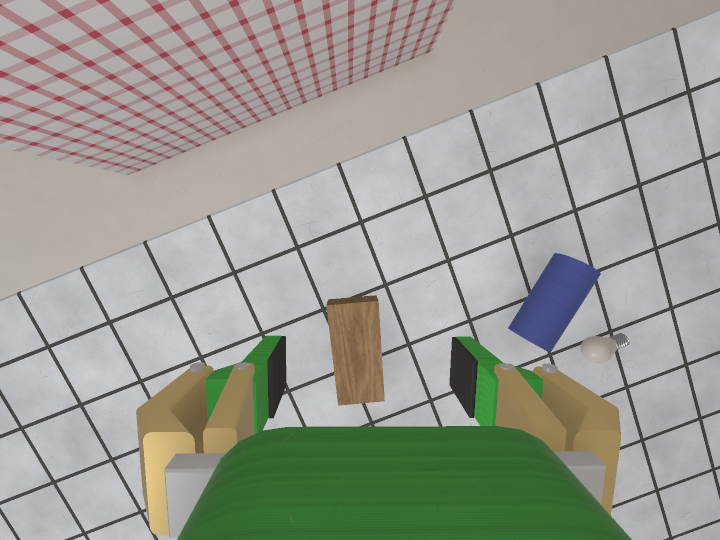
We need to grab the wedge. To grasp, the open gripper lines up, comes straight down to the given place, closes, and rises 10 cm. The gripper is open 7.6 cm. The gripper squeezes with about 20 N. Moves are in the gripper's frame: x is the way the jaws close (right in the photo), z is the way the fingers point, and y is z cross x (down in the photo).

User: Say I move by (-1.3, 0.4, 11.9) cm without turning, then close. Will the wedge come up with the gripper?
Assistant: No

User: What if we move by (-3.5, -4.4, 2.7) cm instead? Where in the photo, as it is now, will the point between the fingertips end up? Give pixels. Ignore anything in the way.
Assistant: (301, 258)

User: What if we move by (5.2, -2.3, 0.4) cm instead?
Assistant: (479, 311)
